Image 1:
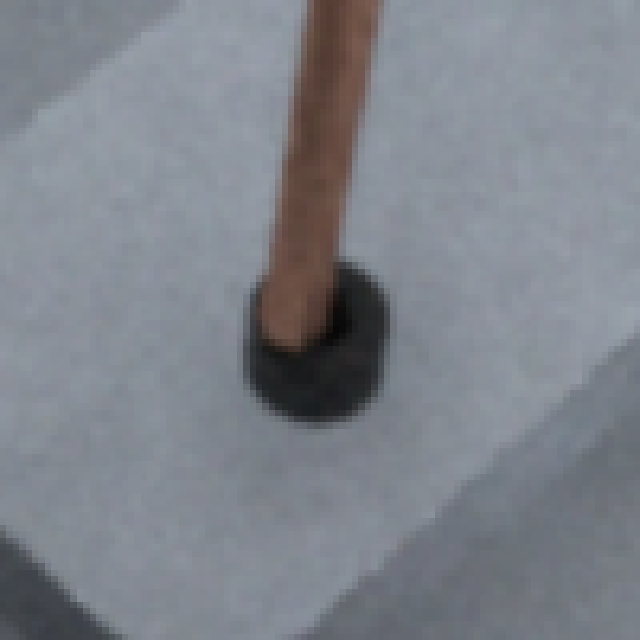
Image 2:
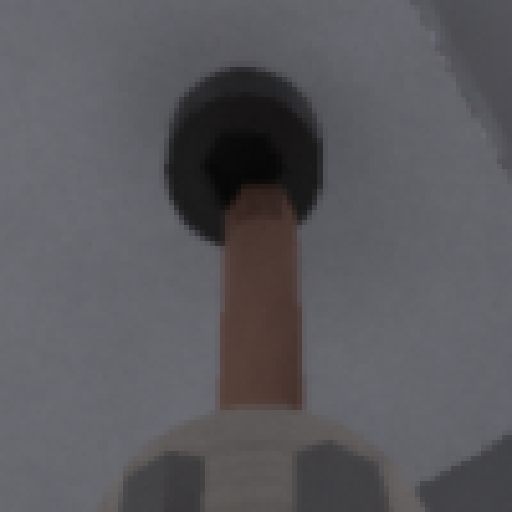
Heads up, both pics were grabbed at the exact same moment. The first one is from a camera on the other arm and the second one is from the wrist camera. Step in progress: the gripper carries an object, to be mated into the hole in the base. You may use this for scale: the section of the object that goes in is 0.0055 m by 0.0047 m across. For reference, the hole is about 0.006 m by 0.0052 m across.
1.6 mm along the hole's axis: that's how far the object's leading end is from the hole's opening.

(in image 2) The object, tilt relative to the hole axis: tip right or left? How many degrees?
0°

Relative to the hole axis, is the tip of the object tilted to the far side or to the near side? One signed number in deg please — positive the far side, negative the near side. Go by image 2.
+2

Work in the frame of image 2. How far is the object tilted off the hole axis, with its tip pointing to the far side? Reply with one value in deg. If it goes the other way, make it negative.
+2

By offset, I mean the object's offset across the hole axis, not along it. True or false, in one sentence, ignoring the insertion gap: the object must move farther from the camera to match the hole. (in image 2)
False, it must not move farther from the camera.

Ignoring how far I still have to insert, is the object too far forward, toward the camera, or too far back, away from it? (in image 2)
It's too far back.
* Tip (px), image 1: (291,324)
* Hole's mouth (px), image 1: (319,314)
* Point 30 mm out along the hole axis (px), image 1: (344,97)
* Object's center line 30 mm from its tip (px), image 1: (327,103)
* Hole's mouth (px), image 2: (243,171)
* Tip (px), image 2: (261,217)
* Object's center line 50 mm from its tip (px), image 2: (261,440)
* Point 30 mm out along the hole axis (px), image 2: (240,303)
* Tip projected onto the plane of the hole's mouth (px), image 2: (261,210)
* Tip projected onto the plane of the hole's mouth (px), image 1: (290,335)

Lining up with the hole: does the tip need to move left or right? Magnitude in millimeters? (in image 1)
Right, 2 mm

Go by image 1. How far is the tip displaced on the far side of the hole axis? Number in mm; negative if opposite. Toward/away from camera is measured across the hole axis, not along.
-2
